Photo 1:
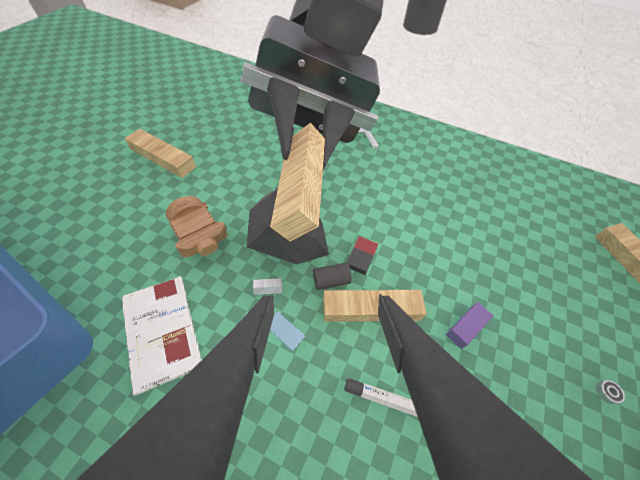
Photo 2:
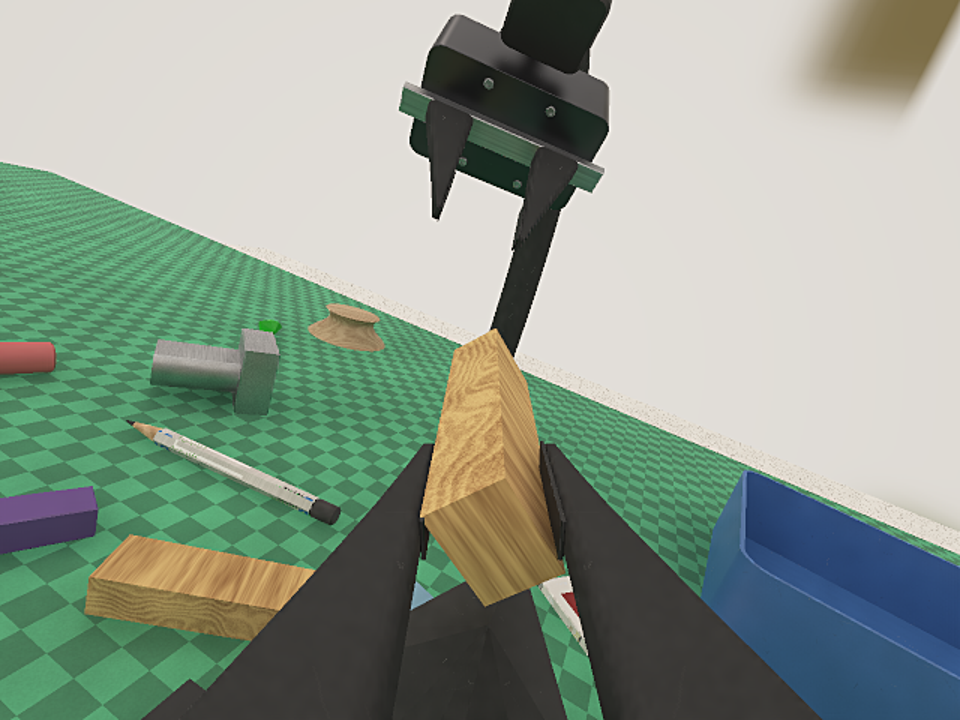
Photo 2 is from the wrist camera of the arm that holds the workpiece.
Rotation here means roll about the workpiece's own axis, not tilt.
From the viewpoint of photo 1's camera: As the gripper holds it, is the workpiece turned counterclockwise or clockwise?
clockwise
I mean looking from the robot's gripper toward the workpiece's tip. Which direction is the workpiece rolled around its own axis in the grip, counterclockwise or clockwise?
counterclockwise
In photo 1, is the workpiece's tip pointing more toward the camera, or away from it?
toward
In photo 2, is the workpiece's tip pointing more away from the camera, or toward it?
away
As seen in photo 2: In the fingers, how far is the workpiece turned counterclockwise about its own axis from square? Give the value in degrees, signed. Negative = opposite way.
29
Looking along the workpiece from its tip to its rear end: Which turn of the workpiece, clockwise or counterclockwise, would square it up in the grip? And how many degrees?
counterclockwise, 29°
